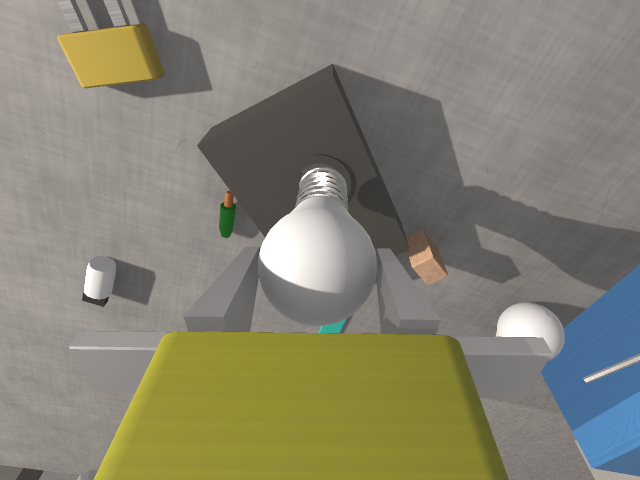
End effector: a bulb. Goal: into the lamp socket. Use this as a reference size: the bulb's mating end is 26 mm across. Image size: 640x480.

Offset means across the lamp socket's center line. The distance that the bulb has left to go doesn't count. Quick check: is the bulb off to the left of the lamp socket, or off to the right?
It's off to the right.

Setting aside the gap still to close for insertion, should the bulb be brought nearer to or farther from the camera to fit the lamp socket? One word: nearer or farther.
farther

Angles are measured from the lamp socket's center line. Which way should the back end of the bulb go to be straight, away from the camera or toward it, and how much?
Toward the camera, 6 degrees.

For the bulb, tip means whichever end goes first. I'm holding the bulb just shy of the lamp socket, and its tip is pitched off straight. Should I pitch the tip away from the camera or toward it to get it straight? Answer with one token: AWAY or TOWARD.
AWAY
